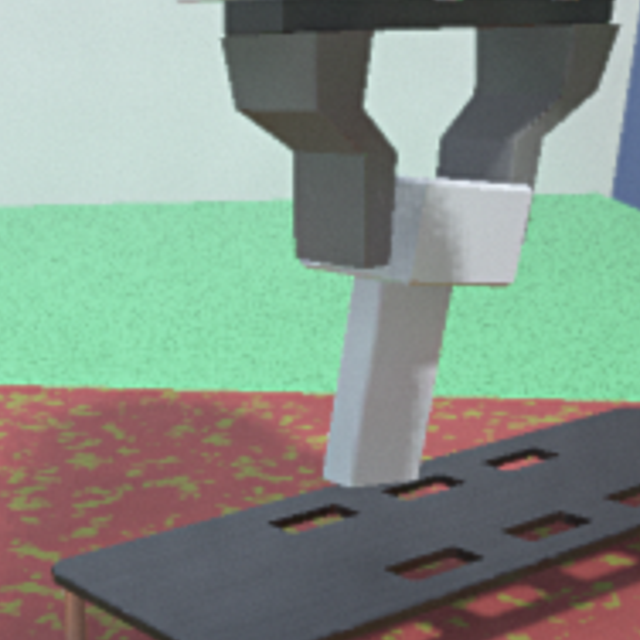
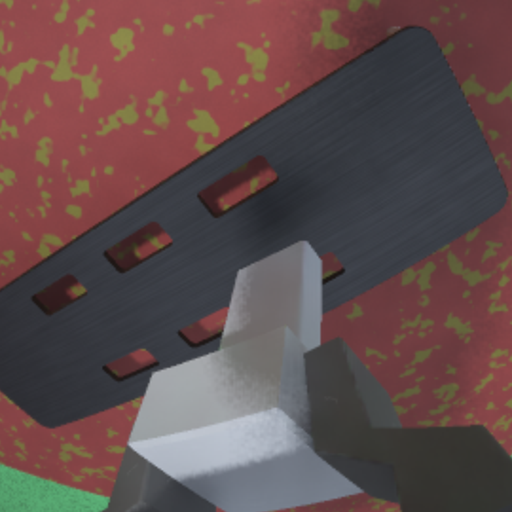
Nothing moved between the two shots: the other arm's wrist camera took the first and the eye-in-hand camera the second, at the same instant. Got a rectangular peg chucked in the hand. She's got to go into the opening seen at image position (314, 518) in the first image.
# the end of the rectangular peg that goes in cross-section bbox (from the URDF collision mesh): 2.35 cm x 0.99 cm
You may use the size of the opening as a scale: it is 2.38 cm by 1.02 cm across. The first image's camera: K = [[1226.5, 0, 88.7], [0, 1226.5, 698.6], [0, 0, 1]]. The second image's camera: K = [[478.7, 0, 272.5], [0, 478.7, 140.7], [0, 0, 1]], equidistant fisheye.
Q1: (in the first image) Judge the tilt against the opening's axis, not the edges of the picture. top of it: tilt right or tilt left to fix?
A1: left
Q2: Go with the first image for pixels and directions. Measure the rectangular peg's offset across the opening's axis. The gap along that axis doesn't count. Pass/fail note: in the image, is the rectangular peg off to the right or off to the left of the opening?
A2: Off to the right
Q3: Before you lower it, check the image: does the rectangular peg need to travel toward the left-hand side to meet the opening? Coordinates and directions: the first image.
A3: Yes
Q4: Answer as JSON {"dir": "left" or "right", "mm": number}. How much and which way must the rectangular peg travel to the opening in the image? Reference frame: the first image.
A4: {"dir": "left", "mm": 12.7}
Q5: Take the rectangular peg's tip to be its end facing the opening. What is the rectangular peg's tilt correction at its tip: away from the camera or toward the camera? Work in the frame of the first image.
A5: The tip needs 5° away from the camera.
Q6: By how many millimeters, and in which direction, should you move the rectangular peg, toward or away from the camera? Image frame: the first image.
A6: 12.0 mm away from the camera
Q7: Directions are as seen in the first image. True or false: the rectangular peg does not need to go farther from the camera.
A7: False
